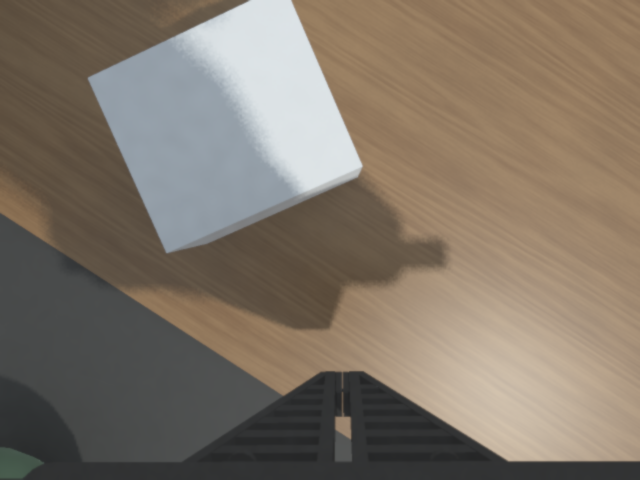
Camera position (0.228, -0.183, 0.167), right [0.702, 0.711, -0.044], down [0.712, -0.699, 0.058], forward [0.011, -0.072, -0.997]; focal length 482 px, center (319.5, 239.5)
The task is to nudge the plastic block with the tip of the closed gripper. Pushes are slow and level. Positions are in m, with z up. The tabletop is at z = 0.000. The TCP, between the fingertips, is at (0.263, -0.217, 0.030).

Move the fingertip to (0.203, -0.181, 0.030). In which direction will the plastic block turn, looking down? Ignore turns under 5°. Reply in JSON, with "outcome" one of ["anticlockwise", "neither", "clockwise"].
{"outcome": "anticlockwise"}
